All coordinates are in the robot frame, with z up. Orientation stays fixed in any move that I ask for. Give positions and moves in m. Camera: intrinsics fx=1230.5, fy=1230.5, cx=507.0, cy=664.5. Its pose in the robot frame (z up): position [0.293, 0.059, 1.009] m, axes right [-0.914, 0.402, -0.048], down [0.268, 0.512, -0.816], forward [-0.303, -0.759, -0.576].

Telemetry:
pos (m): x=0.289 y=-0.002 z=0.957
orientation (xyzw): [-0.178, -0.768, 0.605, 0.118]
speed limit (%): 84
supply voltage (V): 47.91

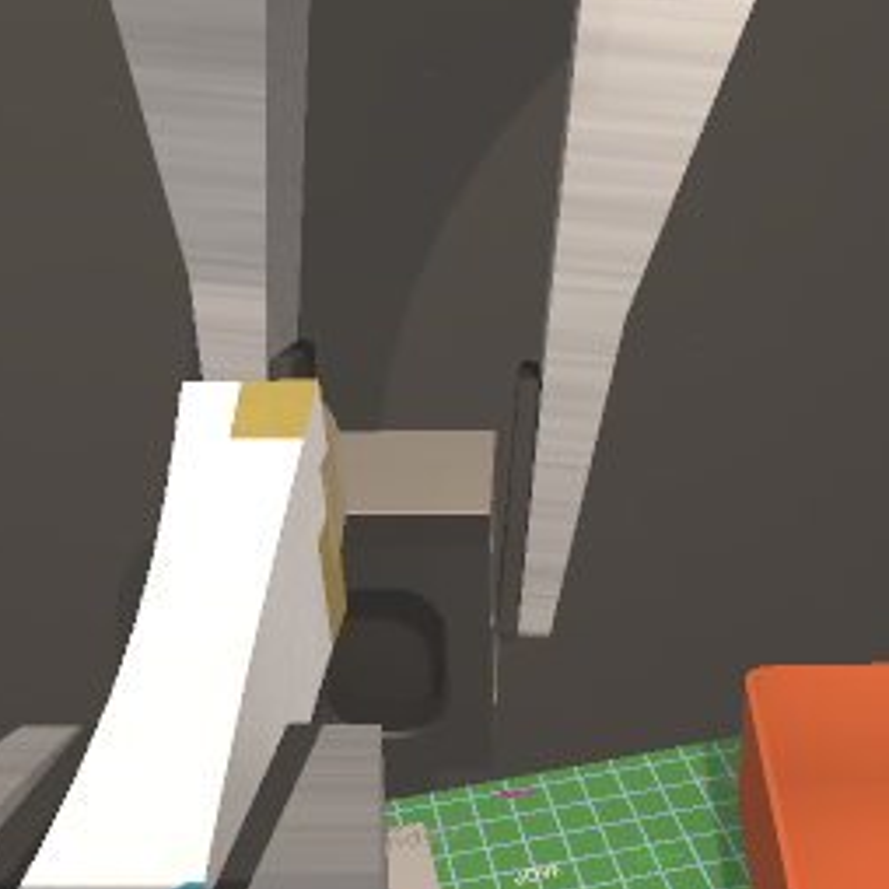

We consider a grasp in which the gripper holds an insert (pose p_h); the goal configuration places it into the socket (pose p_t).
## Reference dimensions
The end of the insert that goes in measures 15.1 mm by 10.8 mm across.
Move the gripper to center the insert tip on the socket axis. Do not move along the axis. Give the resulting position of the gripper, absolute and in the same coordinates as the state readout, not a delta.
x=0.284 y=0.002 z=0.935

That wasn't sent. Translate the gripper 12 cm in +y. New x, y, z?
x=0.289 y=0.118 z=0.957
